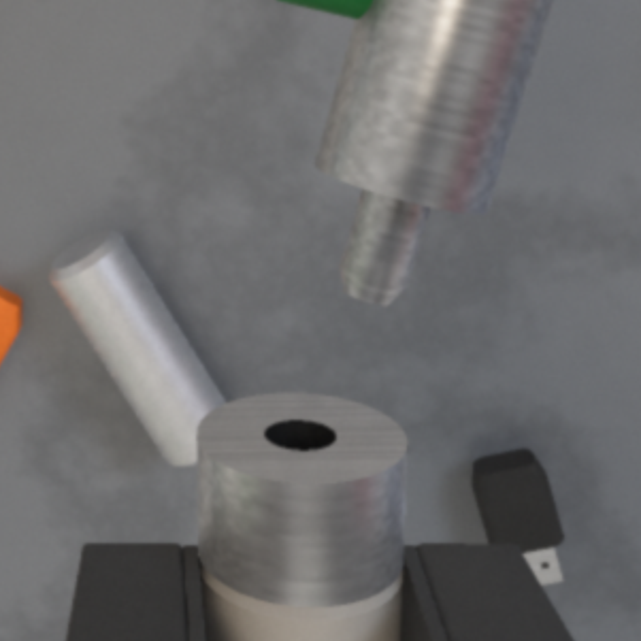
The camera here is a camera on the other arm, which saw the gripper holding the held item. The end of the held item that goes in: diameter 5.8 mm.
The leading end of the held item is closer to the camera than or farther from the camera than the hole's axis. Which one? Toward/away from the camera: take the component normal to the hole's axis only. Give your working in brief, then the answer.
Tip at [367, 296], hole at [300, 434]
Gap along the axis ≈ 10.7 mm
Pushed straight in, it lands at [364, 412]
Its miss has a component of 26.1 px farther from the camera
Scale that way ≈ 4.96 px/mm
Offset = 26.1 / 4.96 = 5.3 mm
So: farther
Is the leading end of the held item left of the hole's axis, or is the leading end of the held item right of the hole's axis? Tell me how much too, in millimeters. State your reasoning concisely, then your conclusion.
Tip at [367, 296], hole at [300, 434]
Gap along the axis ≈ 10.7 mm
Pushed straight in, it lands at [364, 412]
Its miss has a component of 63.4 px right
Scale that way ≈ 11.96 px/mm
Offset = 63.4 / 11.96 = 5.3 mm
So: 5.3 mm right
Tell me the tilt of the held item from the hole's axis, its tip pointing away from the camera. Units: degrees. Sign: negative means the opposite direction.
-6
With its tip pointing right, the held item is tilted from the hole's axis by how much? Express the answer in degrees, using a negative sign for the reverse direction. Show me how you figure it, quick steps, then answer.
Tip at [367, 296]
20 mm back along its center line: [434, 68]
If it were straight, that would be at [372, 64]
The difference has a component of 63.3 px right
At about 12.72 px/mm, that's 63.3 / 12.72 = 5.0 mm
Its rear end leans asin(5.0 / 20) = 14° that way, so its tip points left
So: -14
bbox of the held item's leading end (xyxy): [344, 288, 390, 305]
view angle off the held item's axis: 77 degrees
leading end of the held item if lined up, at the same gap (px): [301, 315]
